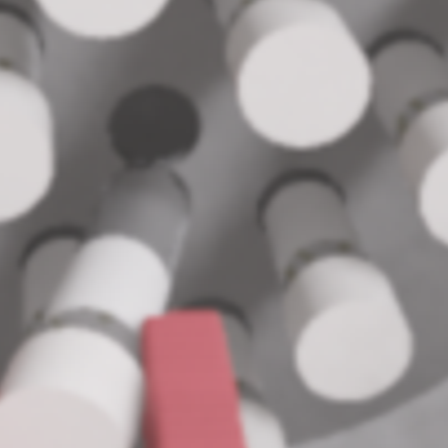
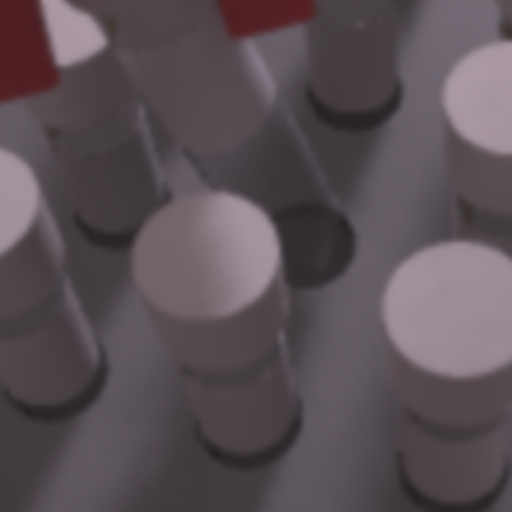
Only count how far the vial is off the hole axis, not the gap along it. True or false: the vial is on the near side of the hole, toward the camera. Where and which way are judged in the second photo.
True
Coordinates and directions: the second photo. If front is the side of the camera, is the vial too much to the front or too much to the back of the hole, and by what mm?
Too much to the front, 6.1 mm.
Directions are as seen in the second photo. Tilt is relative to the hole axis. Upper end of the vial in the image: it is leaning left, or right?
left
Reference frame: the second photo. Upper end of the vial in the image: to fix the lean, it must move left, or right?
right
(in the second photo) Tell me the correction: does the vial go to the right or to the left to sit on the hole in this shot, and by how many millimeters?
To the left, 1.3 millimeters
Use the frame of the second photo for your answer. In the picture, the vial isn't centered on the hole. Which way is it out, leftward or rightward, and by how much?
Rightward, 1.3 mm
